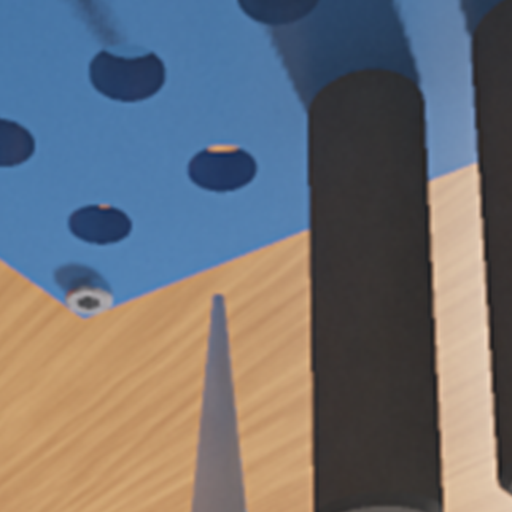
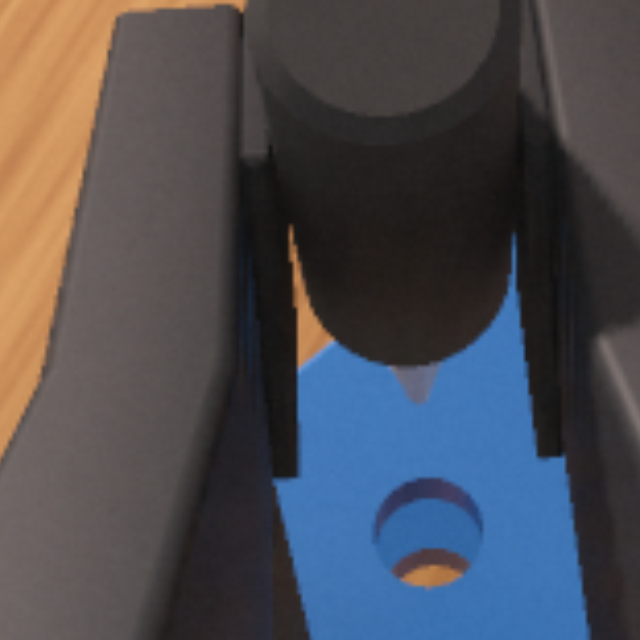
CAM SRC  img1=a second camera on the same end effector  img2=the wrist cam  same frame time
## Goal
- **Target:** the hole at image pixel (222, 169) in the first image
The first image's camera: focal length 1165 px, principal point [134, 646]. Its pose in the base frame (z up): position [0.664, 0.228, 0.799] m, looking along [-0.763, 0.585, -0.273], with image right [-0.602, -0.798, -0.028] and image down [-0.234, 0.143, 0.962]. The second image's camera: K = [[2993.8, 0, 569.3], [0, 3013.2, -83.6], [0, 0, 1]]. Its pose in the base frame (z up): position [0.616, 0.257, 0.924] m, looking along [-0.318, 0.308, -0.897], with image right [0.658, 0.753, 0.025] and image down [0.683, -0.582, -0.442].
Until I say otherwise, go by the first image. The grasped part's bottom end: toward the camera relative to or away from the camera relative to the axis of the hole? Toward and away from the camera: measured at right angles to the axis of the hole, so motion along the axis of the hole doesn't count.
Away
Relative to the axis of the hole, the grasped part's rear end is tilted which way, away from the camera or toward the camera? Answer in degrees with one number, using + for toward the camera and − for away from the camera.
+6
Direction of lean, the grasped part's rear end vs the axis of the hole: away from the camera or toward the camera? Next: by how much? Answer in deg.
Toward, 6 degrees
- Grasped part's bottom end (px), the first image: [218, 297]
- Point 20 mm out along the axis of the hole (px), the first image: [220, 326]
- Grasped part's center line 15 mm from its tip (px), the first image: [218, 408]
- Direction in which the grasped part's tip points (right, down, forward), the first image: [0.02, -0.93, 0.37]
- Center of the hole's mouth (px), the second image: [428, 531]
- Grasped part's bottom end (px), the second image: [418, 393]
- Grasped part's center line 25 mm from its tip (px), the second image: [411, 311]
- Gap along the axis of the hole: 12.4 mm
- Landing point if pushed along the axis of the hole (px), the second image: [422, 444]
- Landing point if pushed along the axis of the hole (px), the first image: [219, 205]
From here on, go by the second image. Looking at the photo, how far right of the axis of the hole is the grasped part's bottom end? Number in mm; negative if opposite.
0.0
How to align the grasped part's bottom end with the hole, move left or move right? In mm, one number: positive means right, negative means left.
0.0
